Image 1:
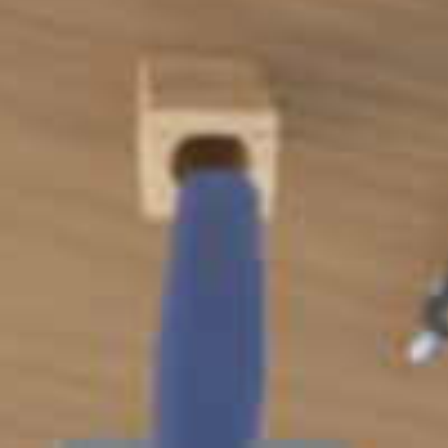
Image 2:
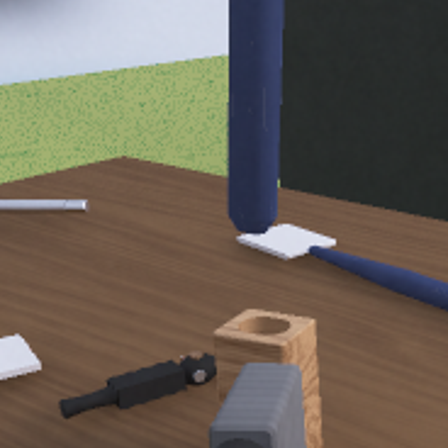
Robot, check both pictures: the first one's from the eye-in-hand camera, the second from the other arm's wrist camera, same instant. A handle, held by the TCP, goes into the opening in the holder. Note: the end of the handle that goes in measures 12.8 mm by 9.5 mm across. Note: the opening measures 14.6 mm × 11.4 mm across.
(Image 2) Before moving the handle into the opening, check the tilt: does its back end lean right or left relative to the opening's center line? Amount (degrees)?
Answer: Right, 5.8°

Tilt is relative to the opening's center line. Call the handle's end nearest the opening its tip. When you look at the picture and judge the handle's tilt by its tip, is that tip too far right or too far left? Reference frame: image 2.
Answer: The tip is too far left.

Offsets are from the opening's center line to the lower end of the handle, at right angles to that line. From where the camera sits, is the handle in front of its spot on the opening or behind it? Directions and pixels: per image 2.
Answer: in front

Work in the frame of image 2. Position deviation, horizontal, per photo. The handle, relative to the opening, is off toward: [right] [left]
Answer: Left

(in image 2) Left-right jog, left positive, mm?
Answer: -1.2 mm

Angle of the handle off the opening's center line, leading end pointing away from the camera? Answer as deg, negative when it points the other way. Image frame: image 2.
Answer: 0.0
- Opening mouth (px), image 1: (211, 165)
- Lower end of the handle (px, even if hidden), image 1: (218, 192)
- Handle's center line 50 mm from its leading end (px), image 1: (210, 331)
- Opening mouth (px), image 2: (264, 325)
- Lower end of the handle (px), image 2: (251, 230)
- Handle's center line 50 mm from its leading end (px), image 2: (256, 26)
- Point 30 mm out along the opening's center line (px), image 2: (255, 219)
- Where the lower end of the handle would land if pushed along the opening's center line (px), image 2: (260, 330)
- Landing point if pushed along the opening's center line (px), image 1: (206, 145)

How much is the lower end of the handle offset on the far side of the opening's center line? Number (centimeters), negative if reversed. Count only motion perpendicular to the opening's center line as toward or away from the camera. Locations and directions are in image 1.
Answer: -0.35

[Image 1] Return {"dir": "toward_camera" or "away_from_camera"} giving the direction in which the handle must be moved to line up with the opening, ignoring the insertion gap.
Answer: {"dir": "away_from_camera"}
